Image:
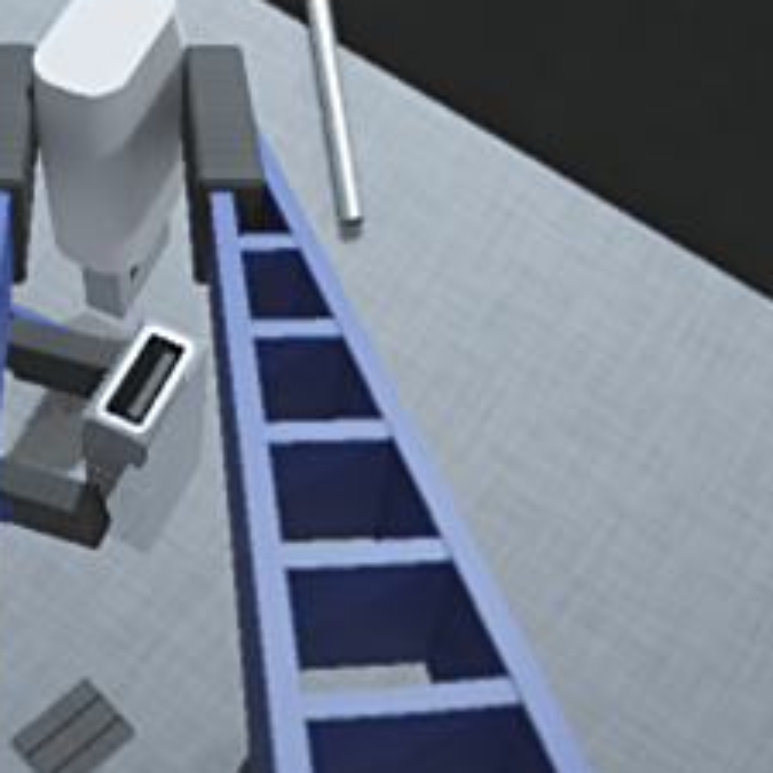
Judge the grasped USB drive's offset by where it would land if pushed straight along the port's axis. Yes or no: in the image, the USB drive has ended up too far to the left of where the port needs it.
Yes
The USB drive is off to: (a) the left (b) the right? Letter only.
a
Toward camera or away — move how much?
2.2 mm toward the camera.
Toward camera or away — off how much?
2.2 mm away from the camera.
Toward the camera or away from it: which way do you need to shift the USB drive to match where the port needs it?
Toward
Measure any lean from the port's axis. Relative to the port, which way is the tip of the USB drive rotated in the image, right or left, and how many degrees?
Right, 2 degrees
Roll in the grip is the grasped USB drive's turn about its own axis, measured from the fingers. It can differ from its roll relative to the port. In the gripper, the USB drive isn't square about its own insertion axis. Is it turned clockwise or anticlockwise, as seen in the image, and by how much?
clockwise, 27°
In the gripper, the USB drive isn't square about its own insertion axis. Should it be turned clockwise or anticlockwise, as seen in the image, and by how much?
anticlockwise, 27°
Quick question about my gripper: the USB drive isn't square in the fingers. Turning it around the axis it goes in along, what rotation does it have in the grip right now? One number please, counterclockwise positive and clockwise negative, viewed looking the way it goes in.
-27°
